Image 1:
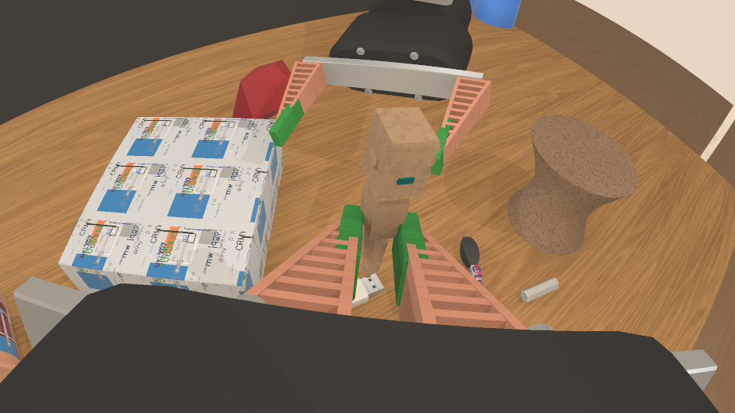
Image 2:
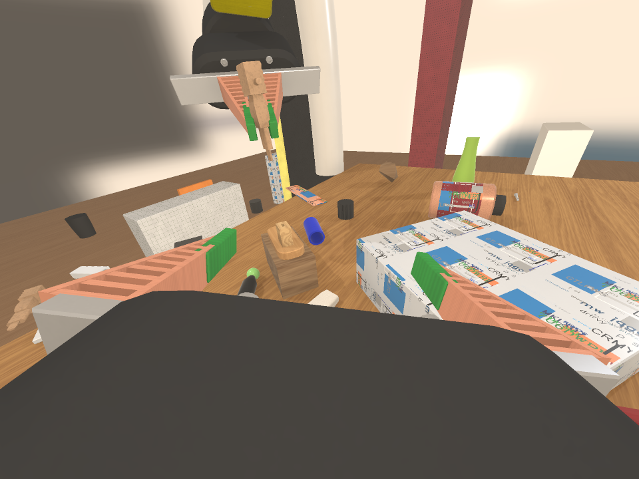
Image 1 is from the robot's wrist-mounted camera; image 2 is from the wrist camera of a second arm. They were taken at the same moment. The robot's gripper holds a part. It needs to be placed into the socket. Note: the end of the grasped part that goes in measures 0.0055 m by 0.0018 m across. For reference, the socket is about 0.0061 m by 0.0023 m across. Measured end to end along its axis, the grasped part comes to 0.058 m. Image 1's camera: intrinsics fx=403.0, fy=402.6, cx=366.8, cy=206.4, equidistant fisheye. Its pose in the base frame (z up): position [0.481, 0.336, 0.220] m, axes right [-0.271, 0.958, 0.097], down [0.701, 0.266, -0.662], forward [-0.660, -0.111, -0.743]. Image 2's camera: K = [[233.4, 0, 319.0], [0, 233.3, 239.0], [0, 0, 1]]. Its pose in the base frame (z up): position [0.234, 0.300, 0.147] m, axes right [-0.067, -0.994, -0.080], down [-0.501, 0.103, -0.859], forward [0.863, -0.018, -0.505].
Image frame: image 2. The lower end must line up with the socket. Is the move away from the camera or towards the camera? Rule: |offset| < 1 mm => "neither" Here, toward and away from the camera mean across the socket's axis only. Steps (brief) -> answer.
Image 2: lower end at (271, 160), socket at (282, 225)
Image 1: lower end at (364, 272), socket at (352, 338)
Let g be the gap along the axis, d the offset away from image 2's camera, and s the offset to the right in image 2
s ≈ -0.1 mm
In image 2 it looks 47.8 mm out along the axis: 0.9 g + 0.43 d = 47.8
In image 1 it looks 21.0 mm out along the axis: 0.39 g - 0.92 d - 0.01 s = 21.0
Solving: g = 53.2 mm, d = -0.3 mm
Answer: neither
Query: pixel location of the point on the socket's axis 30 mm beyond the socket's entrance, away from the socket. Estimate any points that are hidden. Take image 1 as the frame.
(358, 306)
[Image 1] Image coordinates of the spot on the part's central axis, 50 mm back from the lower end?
(399, 151)
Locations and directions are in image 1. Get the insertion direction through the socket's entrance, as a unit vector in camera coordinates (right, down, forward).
[-0.10, 0.66, 0.74]
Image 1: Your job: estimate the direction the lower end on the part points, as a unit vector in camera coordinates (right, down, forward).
[-0.16, 0.66, 0.74]
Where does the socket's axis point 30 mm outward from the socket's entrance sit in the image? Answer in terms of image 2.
(276, 191)
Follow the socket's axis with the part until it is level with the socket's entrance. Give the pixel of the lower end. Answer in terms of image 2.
(282, 225)
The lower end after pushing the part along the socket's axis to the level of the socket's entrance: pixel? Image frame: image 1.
(353, 338)
